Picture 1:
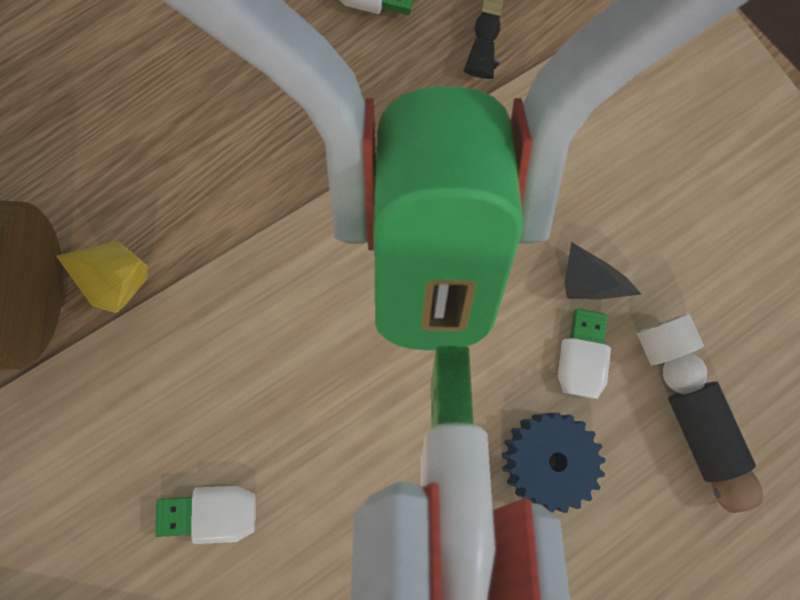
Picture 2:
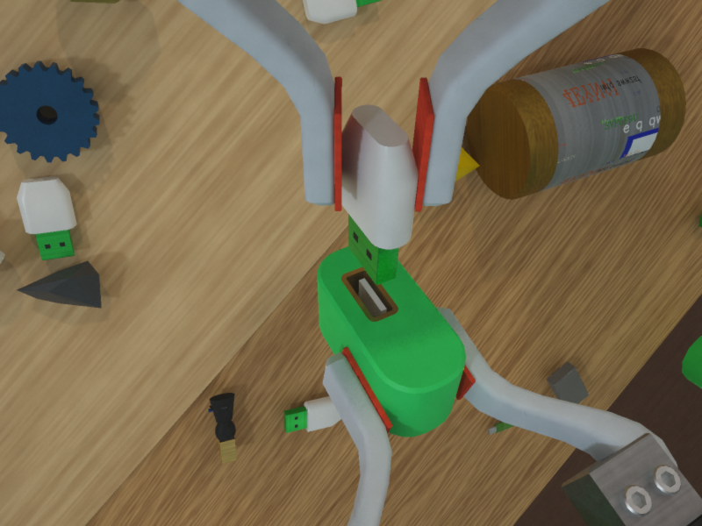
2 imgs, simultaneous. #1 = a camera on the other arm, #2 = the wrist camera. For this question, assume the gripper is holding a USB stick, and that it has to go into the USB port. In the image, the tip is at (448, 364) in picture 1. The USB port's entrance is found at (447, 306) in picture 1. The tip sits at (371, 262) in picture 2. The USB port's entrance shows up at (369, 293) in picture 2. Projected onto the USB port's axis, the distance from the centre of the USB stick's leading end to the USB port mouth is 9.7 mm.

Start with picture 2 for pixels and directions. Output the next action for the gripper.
It's lined up and straight, so guide it straight in.
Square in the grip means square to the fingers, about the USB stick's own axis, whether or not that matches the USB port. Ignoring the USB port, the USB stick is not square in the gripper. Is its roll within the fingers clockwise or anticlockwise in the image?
Anticlockwise
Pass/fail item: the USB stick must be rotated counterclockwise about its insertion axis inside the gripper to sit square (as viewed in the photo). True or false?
False
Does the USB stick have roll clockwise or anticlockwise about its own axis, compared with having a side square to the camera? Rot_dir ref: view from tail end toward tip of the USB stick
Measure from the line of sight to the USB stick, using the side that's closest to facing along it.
anticlockwise
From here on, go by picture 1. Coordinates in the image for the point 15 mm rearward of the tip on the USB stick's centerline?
(452, 468)
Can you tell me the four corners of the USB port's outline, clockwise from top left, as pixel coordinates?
(434, 283), (468, 284), (459, 327), (428, 326)
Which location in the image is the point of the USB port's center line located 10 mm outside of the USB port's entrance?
(449, 367)
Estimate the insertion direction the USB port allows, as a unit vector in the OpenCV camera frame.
[0.01, -0.85, 0.53]
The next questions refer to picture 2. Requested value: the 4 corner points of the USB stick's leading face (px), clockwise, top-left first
(347, 246), (366, 239), (396, 278), (376, 286)
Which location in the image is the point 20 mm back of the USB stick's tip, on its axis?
(375, 184)
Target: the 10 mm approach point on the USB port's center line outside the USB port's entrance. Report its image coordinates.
(370, 261)
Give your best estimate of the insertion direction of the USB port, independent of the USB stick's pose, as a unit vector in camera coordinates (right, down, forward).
[-0.01, 0.68, 0.73]
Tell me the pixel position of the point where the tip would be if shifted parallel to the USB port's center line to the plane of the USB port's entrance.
(369, 293)
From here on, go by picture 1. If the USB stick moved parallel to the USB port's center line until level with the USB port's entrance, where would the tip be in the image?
(446, 306)
